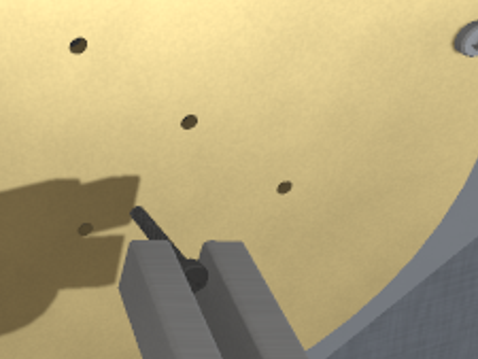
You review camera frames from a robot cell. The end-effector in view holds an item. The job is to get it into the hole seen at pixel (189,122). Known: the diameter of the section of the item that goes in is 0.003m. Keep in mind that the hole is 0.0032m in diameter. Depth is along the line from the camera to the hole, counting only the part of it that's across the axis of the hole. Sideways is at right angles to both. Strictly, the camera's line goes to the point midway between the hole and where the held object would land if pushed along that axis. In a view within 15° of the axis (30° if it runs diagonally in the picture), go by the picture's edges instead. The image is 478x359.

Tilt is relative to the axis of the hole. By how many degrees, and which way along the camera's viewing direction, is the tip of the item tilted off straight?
6° away from the camera
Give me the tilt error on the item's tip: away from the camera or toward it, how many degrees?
Away from the camera, 6°
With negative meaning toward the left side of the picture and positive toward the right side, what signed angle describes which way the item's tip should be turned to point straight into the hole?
+4°
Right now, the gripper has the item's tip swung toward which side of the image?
Left
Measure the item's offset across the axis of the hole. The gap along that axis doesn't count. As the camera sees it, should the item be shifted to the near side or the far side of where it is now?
the near side
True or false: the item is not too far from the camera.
False
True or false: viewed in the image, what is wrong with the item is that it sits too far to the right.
False
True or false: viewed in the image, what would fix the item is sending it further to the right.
True
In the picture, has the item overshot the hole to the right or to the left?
It has overshot to the left.
